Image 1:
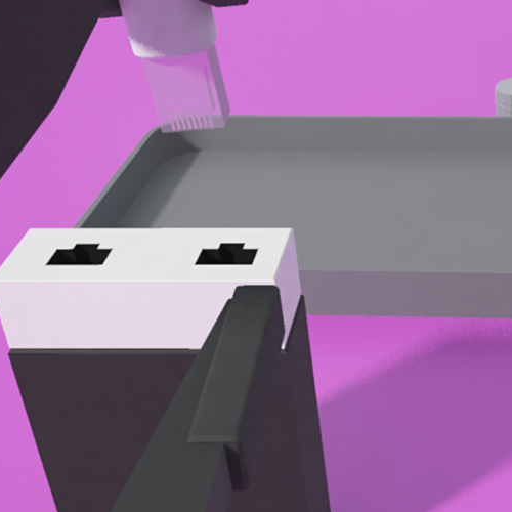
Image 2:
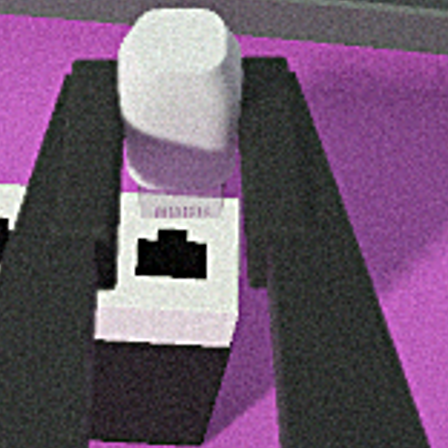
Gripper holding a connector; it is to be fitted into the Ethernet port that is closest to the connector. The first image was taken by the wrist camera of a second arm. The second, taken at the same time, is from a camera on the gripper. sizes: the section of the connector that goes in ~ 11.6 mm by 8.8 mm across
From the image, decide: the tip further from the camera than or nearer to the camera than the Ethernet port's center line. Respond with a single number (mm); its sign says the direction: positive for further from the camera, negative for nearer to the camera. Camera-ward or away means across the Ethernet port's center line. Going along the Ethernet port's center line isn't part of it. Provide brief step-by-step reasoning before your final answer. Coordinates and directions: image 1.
Image 1: tip at (197, 122), Ethernet port at (226, 256)
Image 2: tip at (181, 197), Ethernet port at (171, 259)
Let g be the gap along the axis, d the offset away from image 1's camera, and s the offset to the right in image 1
s ≈ -1.3 mm
In image 1 it looks 25.2 mm out along the axis: 0.87 g + 0.49 d = 25.2
In image 2 it looks 9.0 mm out along the axis: 0.41 g + 0.84 d + 0.34 s = 9.0
Solving: g = 31.2 mm, d = -4.0 mm
=> -4.0

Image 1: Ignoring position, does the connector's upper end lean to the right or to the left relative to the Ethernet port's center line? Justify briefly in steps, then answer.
Tip at (197, 122)
20 mm back along its center line: (169, 18)
If it were straight, that would be at (178, 15)
The difference has a component of 9.5 px to the left
At about 5.91 px/mm, that's 9.5 / 5.91 = 1.6 mm
Its upper end leans asin(1.6 / 20) = 5° that way, so its tip points to the right
=> left

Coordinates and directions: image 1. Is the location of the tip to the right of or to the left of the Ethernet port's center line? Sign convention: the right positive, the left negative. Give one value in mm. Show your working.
Tip at (197, 122), Ethernet port at (226, 256)
Gap along the axis ≈ 31.0 mm
Pushed straight in, it lands at (221, 267)
Its miss has a component of 6.8 px to the left
Scale that way ≈ 5.07 px/mm
Offset = 6.8 / 5.07 = 1.3 mm
=> -1.3
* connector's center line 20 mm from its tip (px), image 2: (181, 135)
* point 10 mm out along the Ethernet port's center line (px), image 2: (175, 233)
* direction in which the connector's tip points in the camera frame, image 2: [0.02, 0.48, 0.88]
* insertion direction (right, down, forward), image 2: [-0.05, 0.53, 0.85]
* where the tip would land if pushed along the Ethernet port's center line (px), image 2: (169, 281)
